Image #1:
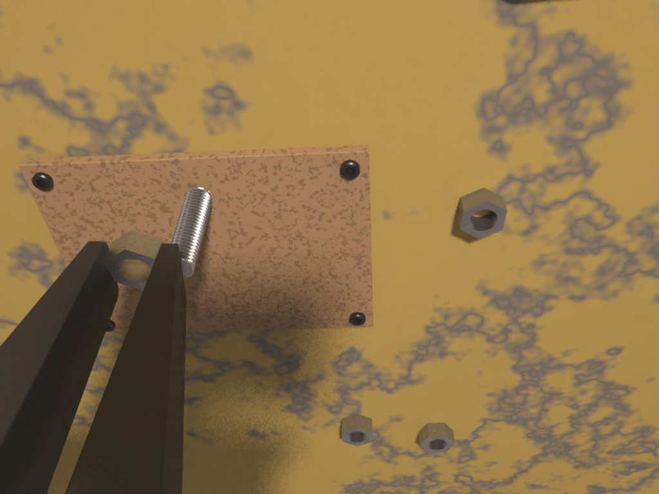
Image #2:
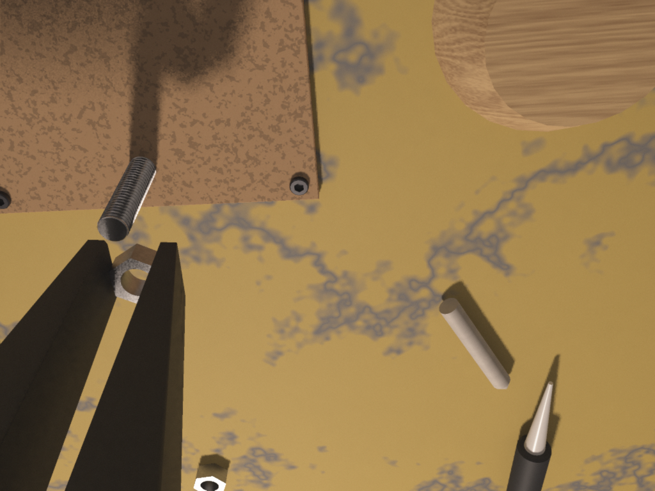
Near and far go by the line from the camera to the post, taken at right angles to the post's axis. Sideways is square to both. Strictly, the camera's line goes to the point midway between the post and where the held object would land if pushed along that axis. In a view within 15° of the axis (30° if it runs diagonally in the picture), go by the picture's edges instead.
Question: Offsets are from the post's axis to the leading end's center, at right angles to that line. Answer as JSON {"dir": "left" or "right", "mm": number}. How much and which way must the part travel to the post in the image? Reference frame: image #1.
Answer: {"dir": "right", "mm": 10.2}
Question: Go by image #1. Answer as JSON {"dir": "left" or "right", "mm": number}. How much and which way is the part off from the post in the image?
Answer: {"dir": "left", "mm": 10.2}
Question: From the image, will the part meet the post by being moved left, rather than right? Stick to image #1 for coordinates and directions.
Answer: No
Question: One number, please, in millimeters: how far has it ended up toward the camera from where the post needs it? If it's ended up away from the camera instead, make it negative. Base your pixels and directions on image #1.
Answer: +5.9 mm
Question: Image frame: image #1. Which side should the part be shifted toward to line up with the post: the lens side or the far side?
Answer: the far side
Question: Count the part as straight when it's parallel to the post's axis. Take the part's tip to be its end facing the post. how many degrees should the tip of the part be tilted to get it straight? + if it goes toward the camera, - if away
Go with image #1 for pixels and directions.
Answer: -4°
